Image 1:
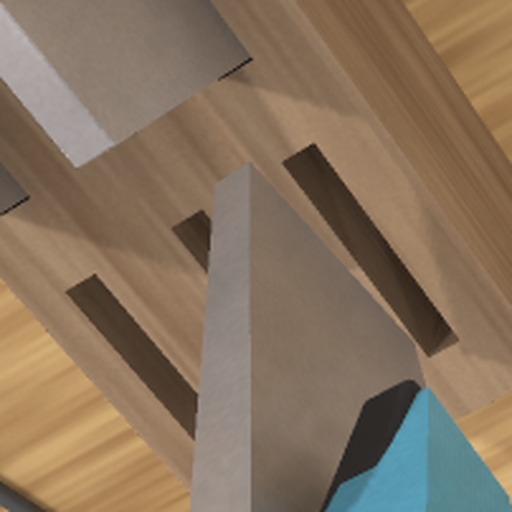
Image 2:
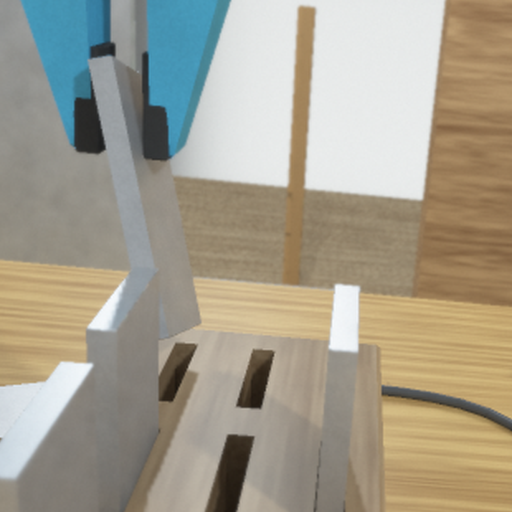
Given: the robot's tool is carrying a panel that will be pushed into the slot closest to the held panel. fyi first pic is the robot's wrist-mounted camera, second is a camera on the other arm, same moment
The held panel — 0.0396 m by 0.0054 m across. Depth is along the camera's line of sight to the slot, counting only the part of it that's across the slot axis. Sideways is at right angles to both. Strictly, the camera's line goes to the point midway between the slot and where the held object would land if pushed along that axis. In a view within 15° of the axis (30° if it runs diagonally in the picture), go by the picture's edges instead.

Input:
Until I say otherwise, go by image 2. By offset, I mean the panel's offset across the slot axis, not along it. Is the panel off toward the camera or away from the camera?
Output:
toward the camera
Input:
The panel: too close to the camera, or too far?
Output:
Too close
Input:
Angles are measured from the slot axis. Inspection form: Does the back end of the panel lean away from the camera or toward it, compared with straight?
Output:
The back end leans 17° away from the camera.
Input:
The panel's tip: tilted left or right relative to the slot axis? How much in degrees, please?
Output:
right, 12°
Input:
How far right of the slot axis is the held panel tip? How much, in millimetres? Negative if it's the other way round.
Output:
0.4
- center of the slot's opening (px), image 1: (373, 254)
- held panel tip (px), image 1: (322, 269)
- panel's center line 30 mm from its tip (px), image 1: (340, 404)
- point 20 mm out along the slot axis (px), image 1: (338, 320)
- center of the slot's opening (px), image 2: (174, 370)
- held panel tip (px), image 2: (176, 332)
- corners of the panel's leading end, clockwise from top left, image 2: (146, 341), (182, 327), (201, 323), (169, 338)
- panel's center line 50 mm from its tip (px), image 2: (135, 129)
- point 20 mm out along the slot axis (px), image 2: (175, 297)
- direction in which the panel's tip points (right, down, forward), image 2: [0.16, 0.97, 0.18]
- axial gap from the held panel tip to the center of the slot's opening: 12.7 mm
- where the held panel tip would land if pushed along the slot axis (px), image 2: (175, 378)
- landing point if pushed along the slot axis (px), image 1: (346, 231)
